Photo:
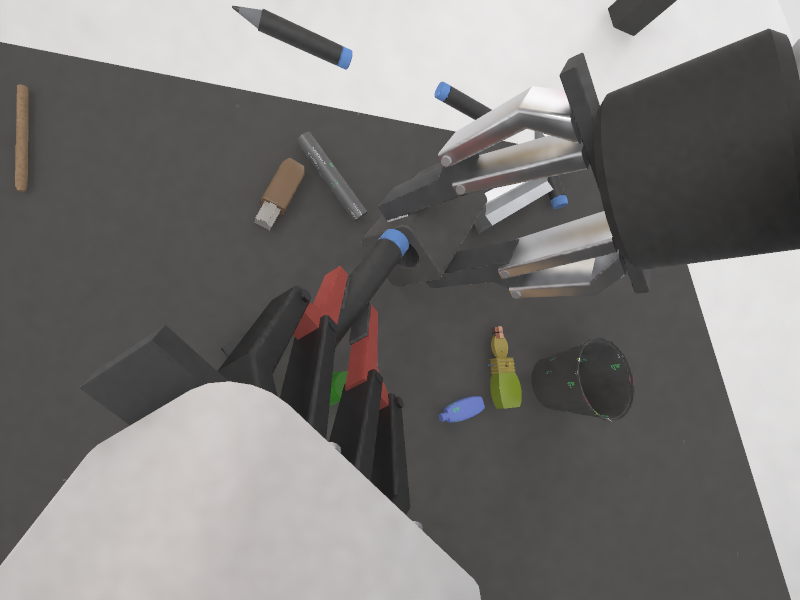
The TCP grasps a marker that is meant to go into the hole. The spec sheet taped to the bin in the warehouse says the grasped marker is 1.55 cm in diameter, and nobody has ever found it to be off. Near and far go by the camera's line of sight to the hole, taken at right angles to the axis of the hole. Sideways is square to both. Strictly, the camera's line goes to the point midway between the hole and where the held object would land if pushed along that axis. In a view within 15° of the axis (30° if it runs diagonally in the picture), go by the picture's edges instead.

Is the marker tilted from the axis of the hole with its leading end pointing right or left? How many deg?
0 degrees
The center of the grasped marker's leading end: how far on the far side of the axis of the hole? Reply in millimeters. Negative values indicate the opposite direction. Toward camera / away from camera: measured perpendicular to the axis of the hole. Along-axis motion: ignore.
-8.9
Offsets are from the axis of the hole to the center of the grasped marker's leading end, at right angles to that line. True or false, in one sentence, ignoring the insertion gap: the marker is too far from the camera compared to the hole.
False, it is not too far from the camera.
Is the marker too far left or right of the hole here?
left
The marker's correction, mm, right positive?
6.9 mm
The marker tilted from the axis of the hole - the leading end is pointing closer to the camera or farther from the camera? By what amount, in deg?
0 degrees
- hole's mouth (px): (401,254)
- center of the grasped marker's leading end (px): (396,239)
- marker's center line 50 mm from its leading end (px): (347,303)
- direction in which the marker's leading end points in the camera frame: [0.46, -0.67, 0.57]
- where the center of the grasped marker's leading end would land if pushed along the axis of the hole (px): (398,238)
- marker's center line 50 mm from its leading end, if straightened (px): (347,303)
